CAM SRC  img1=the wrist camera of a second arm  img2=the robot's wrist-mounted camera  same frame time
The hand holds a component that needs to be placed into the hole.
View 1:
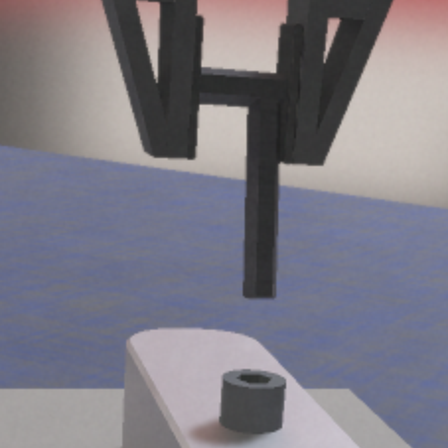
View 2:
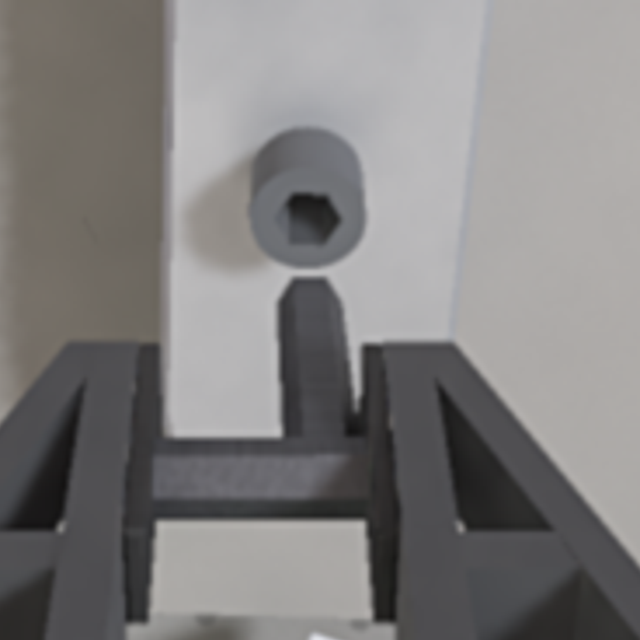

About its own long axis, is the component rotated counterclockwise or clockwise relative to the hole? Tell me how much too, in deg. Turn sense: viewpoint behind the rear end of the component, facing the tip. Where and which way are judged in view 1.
counterclockwise, 2 degrees
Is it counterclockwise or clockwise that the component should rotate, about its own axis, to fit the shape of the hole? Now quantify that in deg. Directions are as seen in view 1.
clockwise, 2 degrees
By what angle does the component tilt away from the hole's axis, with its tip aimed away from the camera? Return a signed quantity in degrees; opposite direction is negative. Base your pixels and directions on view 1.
-11
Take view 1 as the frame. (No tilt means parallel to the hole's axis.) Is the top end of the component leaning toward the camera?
No
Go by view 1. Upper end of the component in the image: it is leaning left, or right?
left
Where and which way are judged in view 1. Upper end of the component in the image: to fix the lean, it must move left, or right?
right
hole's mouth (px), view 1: (254, 378)
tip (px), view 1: (259, 298)
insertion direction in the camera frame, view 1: [-0.08, 0.94, 0.32]
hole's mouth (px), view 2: (308, 219)
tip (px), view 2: (309, 301)
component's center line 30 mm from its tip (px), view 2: (324, 478)
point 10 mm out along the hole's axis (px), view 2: (310, 283)
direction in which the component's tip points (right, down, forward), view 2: [-0.01, -0.36, 0.93]
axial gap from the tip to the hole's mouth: 12.5 mm
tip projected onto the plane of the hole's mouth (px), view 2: (305, 220)
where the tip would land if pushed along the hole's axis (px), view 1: (253, 378)
